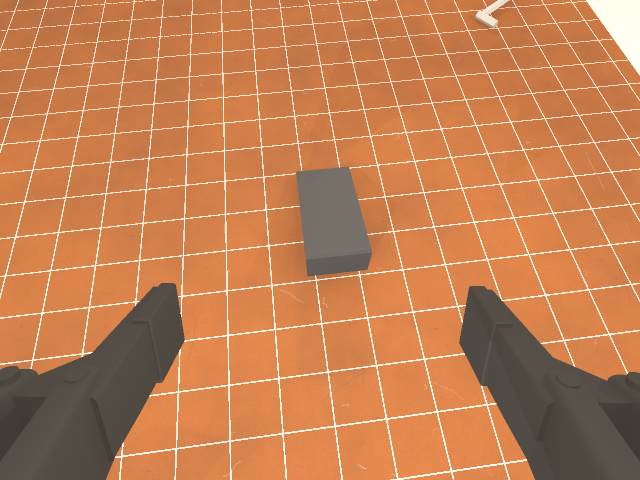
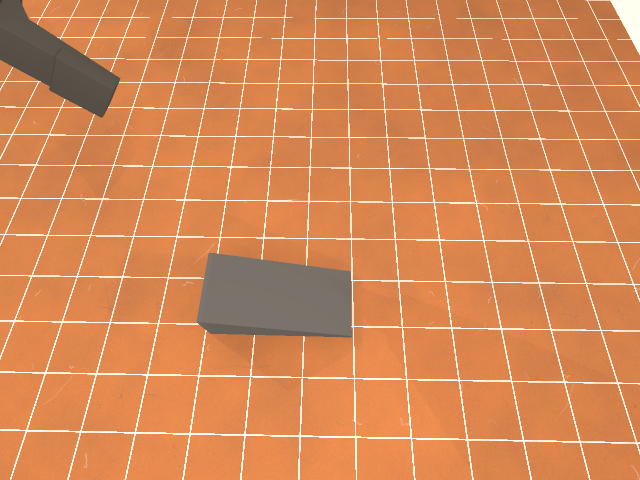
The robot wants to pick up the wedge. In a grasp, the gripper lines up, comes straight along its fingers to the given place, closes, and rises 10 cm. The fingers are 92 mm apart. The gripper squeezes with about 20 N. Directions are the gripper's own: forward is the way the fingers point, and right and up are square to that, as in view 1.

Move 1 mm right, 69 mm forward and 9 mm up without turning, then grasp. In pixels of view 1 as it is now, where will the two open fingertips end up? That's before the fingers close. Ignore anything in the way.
(229, 215) and (420, 216)

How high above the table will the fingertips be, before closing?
32 mm

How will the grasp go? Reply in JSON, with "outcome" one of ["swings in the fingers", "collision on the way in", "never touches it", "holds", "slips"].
{"outcome": "never touches it"}
